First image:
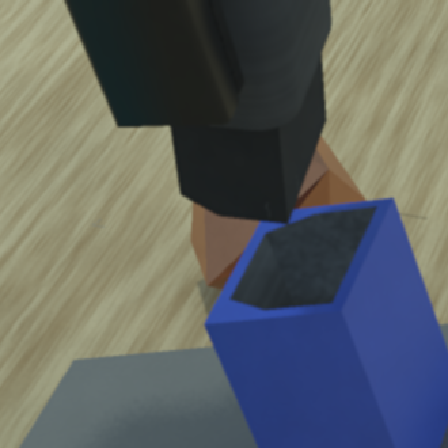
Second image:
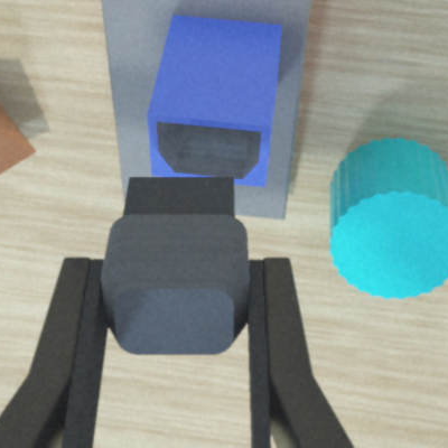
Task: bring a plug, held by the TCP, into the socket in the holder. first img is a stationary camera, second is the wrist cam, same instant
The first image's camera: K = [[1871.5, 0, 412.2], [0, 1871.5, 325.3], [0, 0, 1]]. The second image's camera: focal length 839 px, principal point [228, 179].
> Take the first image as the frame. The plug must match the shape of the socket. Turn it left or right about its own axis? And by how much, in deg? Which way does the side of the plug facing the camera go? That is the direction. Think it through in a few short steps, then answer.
Across its tip, its midline runs from [196, 159] to [308, 172]
Matched to the socket, that would run from [196, 158] to [307, 173]
So it's rolled about 2° right
Final answer: 2° left
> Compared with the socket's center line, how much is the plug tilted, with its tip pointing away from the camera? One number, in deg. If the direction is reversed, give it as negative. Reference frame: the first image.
14
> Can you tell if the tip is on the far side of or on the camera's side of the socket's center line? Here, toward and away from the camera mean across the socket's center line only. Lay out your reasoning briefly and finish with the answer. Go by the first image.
The first image: tip at [252, 165], socket at [301, 259]
The second image: tip at [182, 206], socket at [208, 152]
Let g be the gap along the axis, d the offset away from the first image's camera, and s the offset to the right in the first image
s ≈ -1.3 mm
In the first image it looks 12.3 mm out along the axis: 0.87 g + 0.49 d = 12.3
In the second image it looks -3.0 mm across the axis (right is positive): -0.81 d - 0.58 s = -3.0
Solving: g = 11.5 mm, d = 4.6 mm
Final answer: Far side
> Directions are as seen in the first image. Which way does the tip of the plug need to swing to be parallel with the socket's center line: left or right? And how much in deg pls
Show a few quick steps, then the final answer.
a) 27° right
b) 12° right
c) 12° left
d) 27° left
Tip at [252, 165]
20 mm back along its center line: [236, 25]
If it were straight, that would be at [191, 15]
The difference has a component of 37.8 px right
At about 9.05 px/mm, that's 37.8 / 9.05 = 4.2 mm
Its back end leans asin(4.2 / 20) = 12° that way, so its tip points left
Final answer: b
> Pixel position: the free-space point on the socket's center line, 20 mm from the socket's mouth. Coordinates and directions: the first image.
[243, 115]
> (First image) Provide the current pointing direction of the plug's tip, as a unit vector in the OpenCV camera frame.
[0.03, 0.71, 0.70]
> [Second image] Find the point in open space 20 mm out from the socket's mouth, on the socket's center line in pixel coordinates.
[193, 234]
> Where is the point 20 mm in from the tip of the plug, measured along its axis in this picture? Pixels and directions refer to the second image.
[177, 273]
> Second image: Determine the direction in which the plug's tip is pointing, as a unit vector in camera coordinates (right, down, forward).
[-0.01, -0.53, 0.85]
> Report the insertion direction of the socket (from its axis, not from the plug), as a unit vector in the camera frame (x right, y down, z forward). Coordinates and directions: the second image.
[0.12, -0.75, 0.65]
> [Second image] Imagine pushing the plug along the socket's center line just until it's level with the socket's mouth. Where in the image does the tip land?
[191, 161]
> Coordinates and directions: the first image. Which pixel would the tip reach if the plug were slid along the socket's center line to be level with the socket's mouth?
[284, 246]
